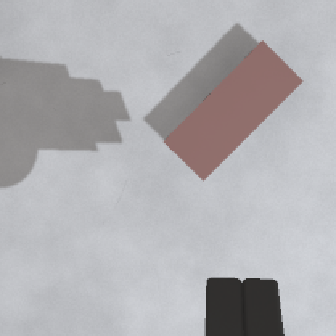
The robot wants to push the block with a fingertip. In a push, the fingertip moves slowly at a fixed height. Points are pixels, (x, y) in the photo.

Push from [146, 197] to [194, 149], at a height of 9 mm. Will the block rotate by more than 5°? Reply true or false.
false
